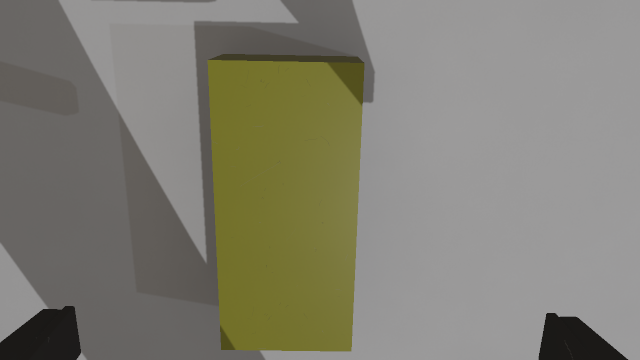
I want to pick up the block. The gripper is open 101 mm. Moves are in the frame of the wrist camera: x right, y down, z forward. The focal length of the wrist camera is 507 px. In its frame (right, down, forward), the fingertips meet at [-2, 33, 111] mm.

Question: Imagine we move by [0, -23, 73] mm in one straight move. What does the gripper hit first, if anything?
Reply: Nothing
